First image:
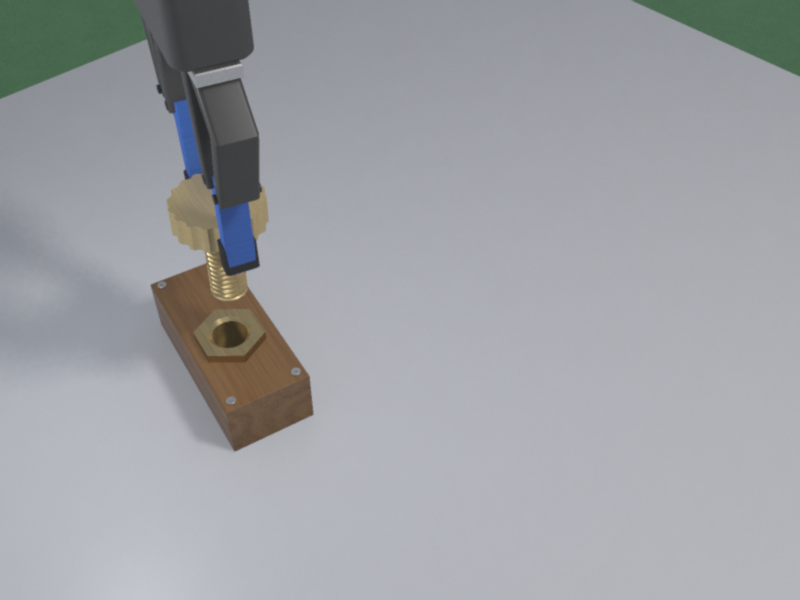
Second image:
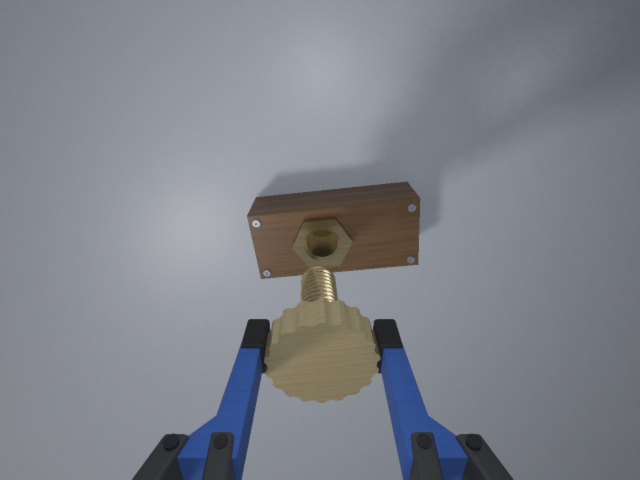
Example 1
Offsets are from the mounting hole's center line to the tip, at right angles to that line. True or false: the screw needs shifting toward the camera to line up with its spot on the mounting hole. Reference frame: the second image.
True
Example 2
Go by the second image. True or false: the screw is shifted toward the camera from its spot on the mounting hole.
False
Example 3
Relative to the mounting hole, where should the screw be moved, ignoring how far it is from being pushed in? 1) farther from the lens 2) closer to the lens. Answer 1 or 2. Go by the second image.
2
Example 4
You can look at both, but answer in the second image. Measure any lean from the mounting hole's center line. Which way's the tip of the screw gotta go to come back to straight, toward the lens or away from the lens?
Away
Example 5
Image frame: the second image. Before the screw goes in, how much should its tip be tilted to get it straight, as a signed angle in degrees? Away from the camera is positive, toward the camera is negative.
+2°
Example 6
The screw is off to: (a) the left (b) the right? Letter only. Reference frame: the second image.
a
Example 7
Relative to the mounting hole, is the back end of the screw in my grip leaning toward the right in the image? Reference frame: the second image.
Yes
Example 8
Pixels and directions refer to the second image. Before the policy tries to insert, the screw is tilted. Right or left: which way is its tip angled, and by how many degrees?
Left, 2 degrees
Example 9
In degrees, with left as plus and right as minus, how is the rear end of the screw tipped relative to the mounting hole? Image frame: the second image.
-2°
